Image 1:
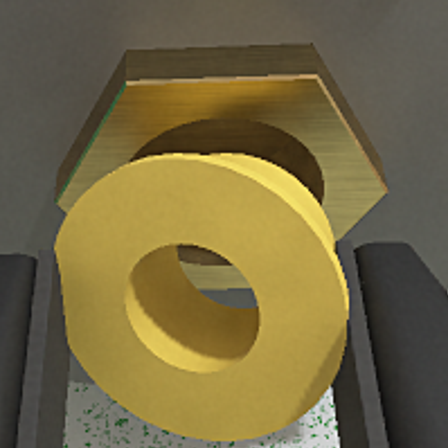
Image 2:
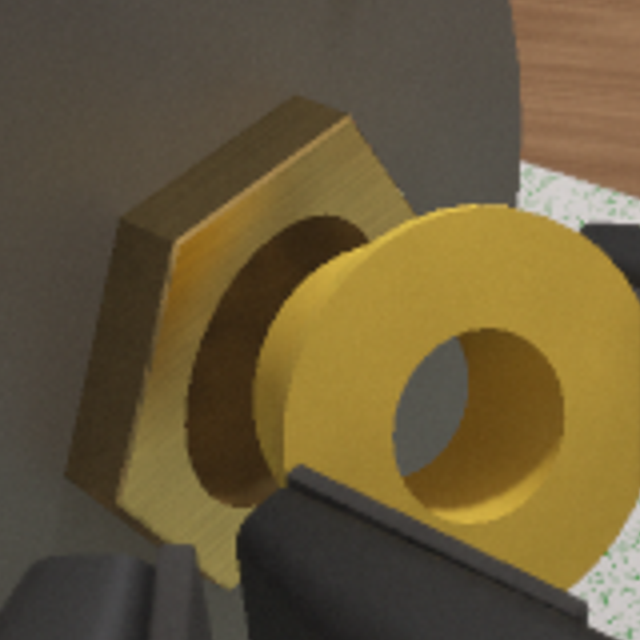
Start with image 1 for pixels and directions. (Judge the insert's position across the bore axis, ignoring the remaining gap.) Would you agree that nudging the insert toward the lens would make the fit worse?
Yes

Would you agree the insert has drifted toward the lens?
Yes

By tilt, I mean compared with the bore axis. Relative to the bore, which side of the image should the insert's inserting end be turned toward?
Left

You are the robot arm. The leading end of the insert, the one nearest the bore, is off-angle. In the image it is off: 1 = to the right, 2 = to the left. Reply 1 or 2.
1

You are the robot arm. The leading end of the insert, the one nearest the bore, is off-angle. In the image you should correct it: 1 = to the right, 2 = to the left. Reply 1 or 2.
2

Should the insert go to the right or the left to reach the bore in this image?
The left

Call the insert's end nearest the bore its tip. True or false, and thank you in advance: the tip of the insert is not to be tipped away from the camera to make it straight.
True
